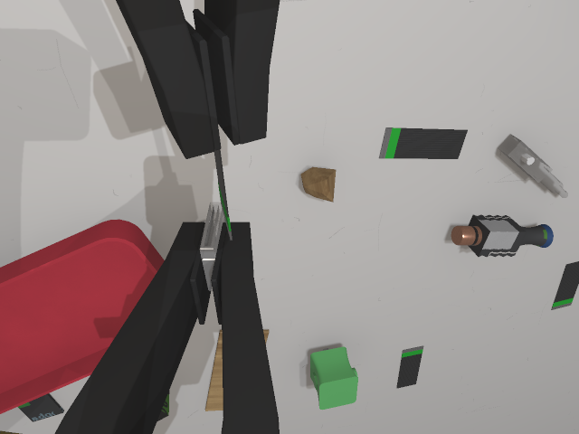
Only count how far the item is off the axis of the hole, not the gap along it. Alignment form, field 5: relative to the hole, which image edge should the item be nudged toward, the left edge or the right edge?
Left edge

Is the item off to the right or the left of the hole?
It's off to the right.

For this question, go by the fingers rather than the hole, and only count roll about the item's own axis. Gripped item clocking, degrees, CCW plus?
-11°

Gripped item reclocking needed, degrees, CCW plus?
+11°

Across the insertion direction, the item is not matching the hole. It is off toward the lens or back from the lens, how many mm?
Toward the lens, 3.4 mm.

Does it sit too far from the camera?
No.

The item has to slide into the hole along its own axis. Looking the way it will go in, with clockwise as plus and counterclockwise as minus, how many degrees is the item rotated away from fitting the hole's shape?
-16°

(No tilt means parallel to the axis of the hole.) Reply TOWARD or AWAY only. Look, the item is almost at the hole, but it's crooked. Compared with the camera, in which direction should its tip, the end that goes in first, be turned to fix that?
AWAY
